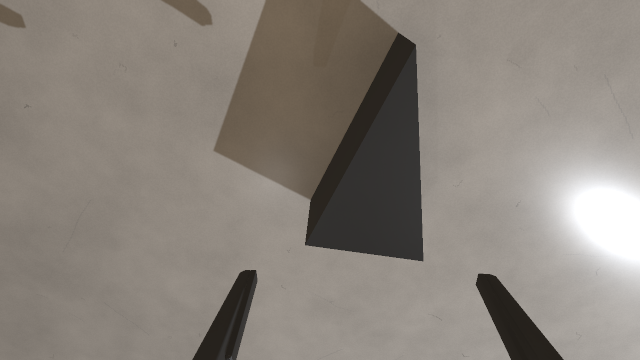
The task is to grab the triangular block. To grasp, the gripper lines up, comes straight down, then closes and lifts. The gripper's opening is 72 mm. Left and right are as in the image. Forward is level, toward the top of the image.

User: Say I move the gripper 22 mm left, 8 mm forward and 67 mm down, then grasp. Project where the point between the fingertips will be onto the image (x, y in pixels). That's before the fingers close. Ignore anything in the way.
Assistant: (310, 166)

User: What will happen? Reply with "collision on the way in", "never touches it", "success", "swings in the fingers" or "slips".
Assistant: collision on the way in

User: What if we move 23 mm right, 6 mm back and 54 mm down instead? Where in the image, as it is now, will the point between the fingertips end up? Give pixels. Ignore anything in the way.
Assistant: (407, 207)

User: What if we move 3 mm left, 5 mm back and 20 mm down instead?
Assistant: (353, 248)

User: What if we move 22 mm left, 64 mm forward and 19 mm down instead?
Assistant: (299, 66)
